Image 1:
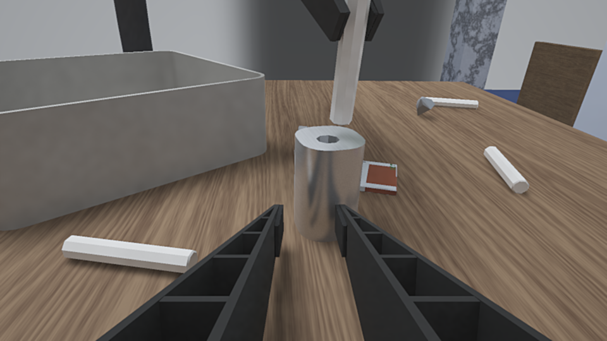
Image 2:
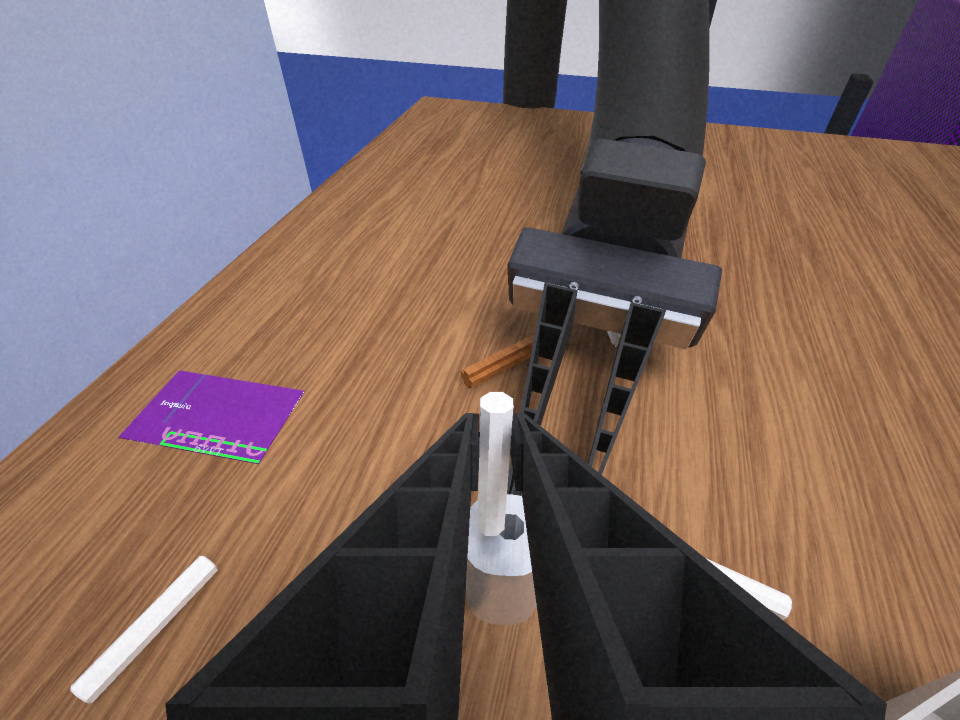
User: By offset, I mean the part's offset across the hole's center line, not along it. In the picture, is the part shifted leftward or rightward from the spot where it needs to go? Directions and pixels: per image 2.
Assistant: It's shifted leftward.
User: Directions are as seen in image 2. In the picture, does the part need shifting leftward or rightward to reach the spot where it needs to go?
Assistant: It needs shifting rightward.
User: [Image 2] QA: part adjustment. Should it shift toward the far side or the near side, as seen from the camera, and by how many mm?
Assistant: Far side, 4.0 mm
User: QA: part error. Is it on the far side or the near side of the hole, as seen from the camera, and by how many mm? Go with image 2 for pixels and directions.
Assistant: Near side, 4.0 mm
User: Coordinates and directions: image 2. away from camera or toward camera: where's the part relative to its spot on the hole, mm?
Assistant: toward camera, 4.0 mm
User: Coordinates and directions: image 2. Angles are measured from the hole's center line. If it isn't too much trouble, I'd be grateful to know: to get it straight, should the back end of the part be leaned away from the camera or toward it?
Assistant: Toward
